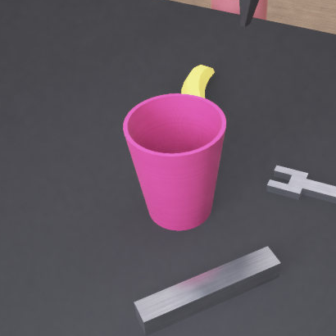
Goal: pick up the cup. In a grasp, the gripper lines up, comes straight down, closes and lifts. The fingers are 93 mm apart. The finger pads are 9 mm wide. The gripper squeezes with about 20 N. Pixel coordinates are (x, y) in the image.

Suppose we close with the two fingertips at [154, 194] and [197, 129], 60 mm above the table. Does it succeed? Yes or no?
Yes
